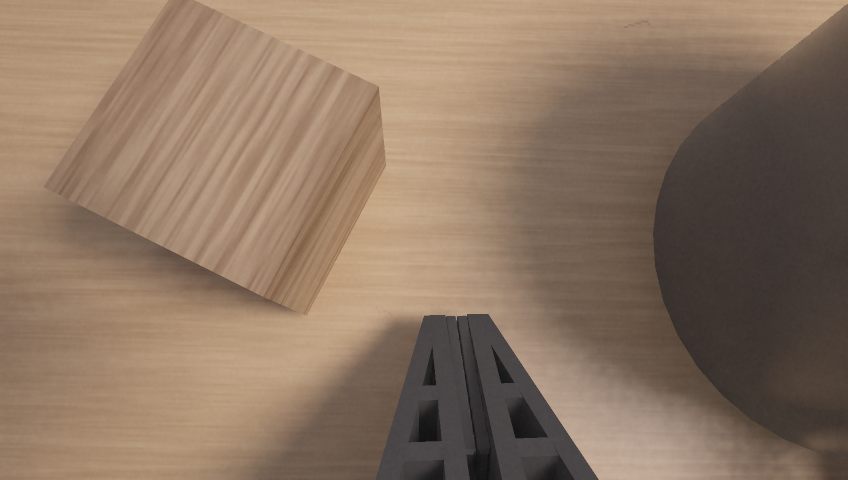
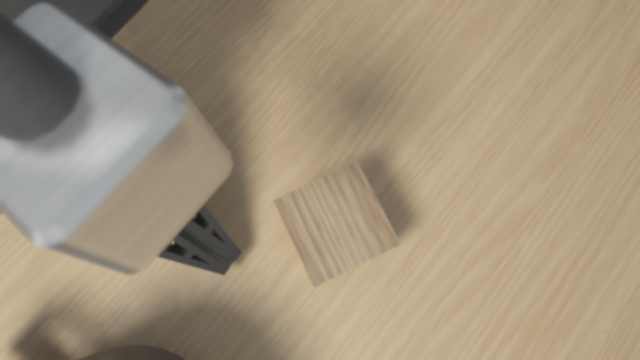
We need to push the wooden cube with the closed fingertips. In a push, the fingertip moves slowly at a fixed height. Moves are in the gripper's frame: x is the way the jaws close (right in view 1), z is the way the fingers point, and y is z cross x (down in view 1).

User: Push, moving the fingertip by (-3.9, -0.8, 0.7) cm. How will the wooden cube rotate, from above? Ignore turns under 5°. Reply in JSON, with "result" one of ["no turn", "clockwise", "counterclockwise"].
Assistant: {"result": "clockwise"}

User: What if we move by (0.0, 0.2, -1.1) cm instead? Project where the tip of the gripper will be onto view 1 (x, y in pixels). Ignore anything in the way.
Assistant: (461, 380)

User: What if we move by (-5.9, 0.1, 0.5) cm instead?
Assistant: (153, 327)

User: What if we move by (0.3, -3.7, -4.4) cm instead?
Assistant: (544, 325)
